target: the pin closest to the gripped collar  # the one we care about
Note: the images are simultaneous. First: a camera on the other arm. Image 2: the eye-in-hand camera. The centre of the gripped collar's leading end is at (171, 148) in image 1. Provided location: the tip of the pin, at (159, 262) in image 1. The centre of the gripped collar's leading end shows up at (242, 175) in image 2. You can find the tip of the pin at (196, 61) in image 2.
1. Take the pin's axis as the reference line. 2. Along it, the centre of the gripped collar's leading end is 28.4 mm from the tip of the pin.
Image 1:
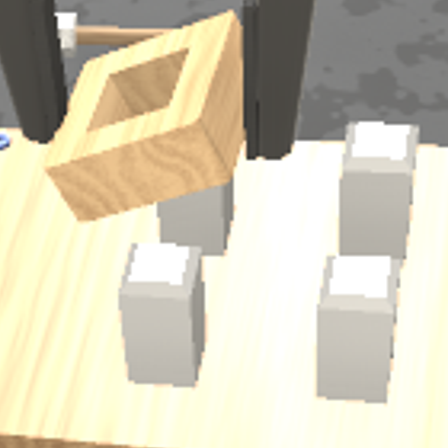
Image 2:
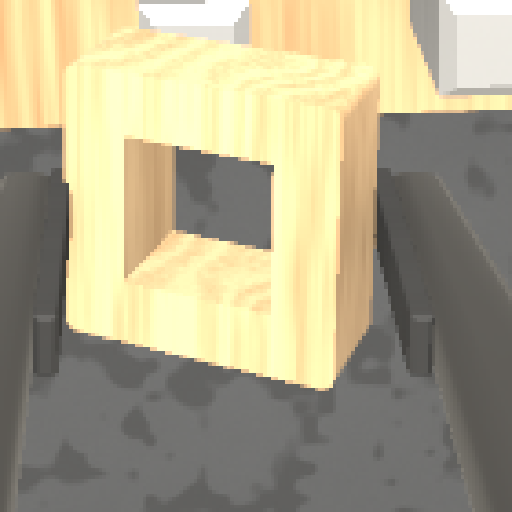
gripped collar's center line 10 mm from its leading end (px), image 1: (145, 102)
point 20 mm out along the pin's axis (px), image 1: (152, 180)
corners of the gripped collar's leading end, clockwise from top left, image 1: (119, 117), (266, 70), (231, 183), (77, 226)
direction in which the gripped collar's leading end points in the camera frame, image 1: [0.51, 0.61, 0.60]
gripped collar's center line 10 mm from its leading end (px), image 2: (206, 214)
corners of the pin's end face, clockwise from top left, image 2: (154, 26), (234, 23), (236, 96), (158, 99)
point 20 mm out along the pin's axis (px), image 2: (200, 132)
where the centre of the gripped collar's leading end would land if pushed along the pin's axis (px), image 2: (230, 69)
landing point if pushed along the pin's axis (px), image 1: (180, 269)
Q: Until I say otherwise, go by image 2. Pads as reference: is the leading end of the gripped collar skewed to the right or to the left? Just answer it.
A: right
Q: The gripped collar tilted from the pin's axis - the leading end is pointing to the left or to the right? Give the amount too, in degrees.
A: right, 24 deg
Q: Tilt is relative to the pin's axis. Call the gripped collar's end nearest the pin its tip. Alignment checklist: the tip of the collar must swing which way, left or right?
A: left
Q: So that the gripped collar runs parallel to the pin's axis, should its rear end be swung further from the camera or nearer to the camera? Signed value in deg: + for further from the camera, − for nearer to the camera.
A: +4
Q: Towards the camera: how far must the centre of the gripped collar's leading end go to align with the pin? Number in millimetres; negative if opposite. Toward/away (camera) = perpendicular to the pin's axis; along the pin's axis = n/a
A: +1.4
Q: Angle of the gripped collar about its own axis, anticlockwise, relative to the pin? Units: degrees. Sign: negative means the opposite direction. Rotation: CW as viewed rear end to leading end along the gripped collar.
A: -2
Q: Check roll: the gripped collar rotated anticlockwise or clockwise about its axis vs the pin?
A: clockwise
